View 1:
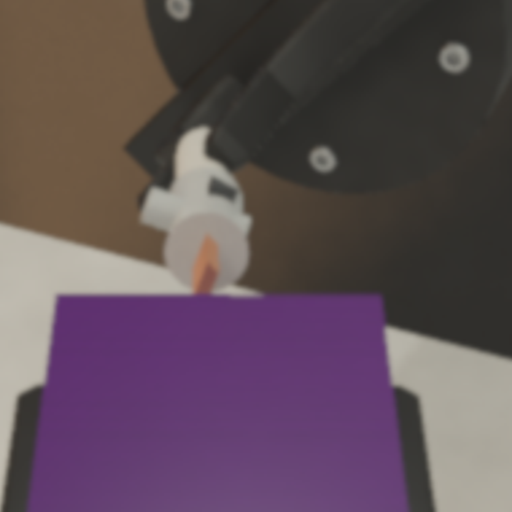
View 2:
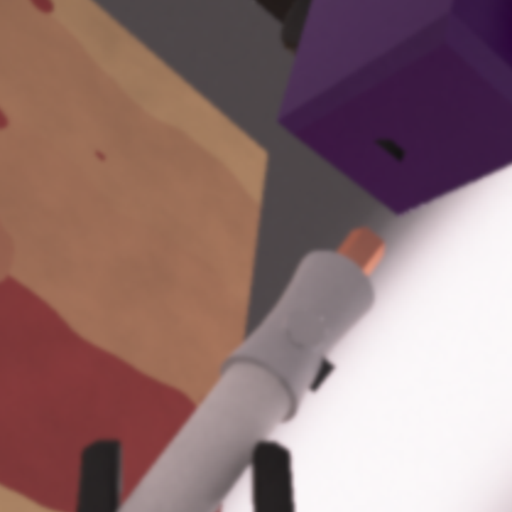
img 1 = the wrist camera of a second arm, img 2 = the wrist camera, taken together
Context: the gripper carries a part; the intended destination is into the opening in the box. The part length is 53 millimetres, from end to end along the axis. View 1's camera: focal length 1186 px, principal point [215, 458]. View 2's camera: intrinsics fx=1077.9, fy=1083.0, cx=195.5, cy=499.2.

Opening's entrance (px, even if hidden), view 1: [178, 374]
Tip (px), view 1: [207, 281]
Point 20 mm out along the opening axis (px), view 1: [182, 251]
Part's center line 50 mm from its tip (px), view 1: [203, 161]
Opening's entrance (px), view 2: [392, 148]
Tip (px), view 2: [372, 237]
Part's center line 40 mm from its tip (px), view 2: [208, 456]
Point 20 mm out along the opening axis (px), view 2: [361, 273]
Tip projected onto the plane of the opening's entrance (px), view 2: [398, 132]
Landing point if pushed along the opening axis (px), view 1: [206, 386]
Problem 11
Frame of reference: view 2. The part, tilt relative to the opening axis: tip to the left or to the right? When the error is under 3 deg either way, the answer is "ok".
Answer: Right
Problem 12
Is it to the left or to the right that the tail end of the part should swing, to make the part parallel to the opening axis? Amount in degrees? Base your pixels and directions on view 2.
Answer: Right, 17 deg
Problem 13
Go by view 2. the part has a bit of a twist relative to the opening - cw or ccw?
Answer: ccw
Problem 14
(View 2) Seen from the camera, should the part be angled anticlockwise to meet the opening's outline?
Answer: No
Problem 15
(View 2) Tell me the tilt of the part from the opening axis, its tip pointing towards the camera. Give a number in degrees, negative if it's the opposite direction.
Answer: -12
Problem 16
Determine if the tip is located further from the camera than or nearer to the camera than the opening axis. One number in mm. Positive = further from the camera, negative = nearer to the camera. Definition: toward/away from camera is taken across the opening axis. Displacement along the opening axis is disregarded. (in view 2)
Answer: -3.5
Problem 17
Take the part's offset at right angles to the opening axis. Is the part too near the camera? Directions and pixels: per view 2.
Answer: Yes
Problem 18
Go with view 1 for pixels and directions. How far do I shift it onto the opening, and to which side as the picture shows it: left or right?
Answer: 3.0 mm to the left
